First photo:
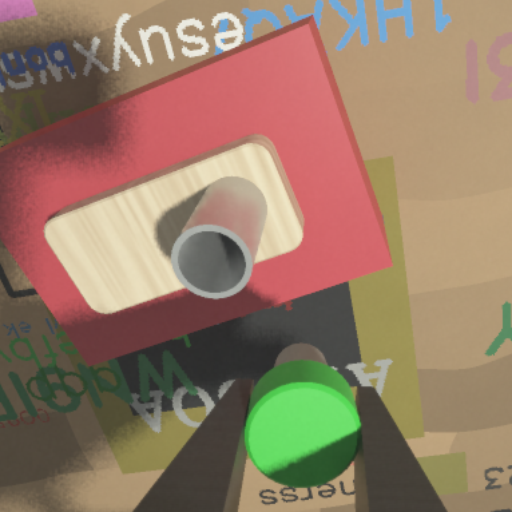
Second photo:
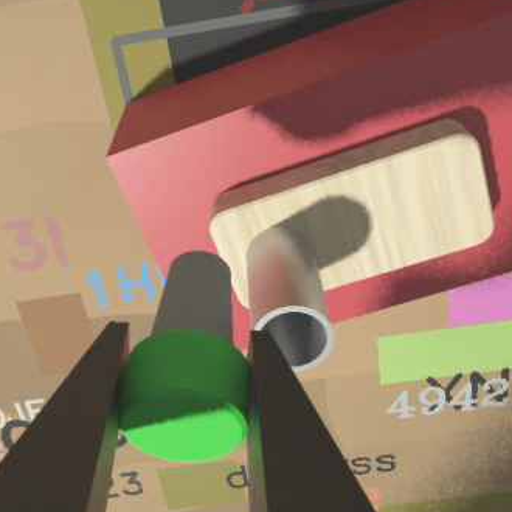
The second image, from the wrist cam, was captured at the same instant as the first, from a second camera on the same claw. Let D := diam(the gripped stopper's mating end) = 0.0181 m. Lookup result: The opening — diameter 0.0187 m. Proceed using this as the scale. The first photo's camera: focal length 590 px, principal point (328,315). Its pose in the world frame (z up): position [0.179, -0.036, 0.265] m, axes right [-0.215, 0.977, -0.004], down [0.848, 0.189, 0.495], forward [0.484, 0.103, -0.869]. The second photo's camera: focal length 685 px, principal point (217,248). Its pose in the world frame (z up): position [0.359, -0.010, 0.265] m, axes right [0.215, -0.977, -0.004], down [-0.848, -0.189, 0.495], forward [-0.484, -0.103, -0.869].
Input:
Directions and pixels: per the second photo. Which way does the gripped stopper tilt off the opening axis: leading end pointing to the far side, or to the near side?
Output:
Near side
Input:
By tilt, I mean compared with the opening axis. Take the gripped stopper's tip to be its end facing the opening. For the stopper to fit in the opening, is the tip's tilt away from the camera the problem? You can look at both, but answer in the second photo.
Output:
No
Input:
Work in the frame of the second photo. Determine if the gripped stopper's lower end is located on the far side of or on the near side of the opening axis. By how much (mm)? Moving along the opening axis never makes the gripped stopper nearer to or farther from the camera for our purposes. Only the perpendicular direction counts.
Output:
29.6 mm to the near side
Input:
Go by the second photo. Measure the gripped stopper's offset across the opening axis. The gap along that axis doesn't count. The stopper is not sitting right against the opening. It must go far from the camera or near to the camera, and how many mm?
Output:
Far from the camera, by 29.6 mm.
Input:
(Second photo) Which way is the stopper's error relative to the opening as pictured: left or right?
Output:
Left
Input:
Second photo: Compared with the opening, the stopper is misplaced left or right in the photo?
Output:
Left
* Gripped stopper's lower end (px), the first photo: (300,367)
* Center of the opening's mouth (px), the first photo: (211,262)
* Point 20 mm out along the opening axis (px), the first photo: (197,296)
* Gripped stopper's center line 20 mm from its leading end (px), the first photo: (301,396)
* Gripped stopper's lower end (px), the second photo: (200,273)
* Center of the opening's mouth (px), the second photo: (292,340)
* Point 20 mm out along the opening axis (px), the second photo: (300,390)
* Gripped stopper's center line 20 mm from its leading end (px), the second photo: (192,338)
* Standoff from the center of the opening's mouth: 10.5 mm
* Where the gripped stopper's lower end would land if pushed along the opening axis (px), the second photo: (201,250)
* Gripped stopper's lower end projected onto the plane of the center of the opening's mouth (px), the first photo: (302,347)
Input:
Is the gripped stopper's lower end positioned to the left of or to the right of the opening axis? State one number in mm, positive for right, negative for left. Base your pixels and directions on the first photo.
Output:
30.5
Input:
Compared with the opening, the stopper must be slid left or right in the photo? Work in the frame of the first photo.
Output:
Left
